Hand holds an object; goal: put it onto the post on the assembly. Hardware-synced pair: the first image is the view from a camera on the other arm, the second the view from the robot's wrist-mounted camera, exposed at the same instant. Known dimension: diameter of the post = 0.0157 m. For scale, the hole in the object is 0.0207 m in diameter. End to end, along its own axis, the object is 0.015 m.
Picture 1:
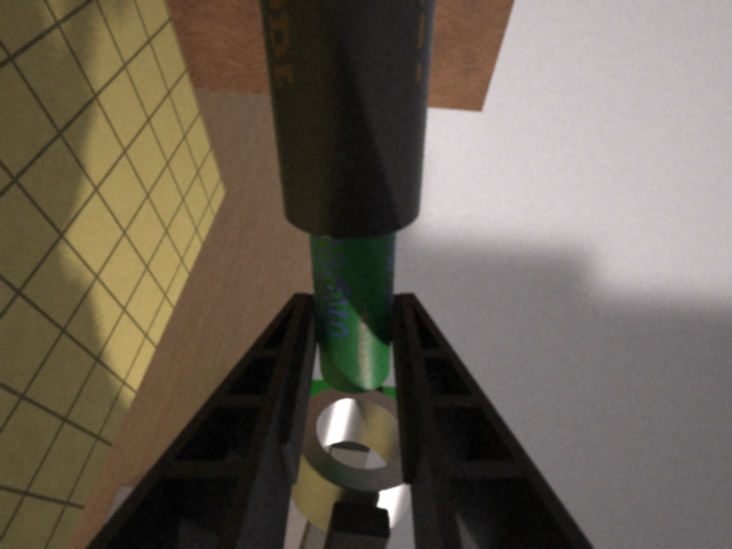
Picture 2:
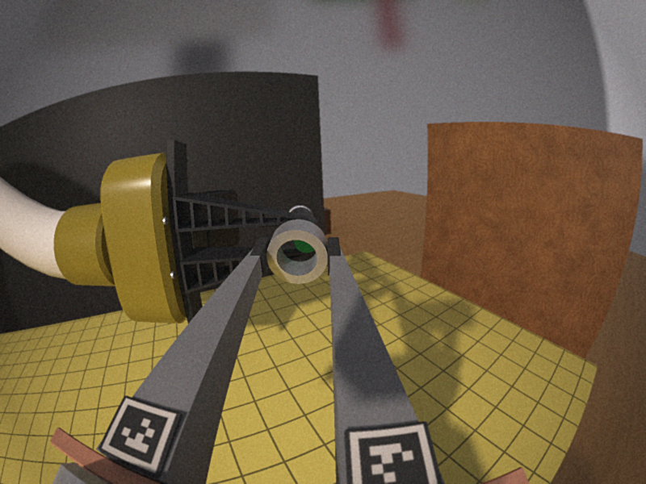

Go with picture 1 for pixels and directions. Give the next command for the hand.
Swing the object's back end 10.9 degrees right and 7.5 degrees away from the camera, pivoting on its leading end. Shift the object 5.4 mm away from the camera. Then guide it straight on.
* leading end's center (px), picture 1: [360, 430]
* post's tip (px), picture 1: [355, 366]
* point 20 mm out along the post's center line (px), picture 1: [356, 424]
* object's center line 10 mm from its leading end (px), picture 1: [353, 461]
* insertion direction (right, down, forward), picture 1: [0.00, -0.85, -0.52]
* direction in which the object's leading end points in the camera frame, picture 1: [0.19, -0.90, -0.40]
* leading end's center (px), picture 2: [299, 245]
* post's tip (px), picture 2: [306, 240]
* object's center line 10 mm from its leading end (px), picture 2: [297, 254]
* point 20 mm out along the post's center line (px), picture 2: [309, 249]
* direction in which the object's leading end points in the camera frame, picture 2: [0.00, -0.43, 0.90]
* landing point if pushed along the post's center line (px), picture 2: [297, 238]
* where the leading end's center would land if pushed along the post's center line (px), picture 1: [360, 384]
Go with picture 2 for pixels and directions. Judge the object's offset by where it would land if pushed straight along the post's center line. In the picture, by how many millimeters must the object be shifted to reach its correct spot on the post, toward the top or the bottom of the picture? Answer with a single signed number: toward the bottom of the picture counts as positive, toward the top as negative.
+1.2 mm
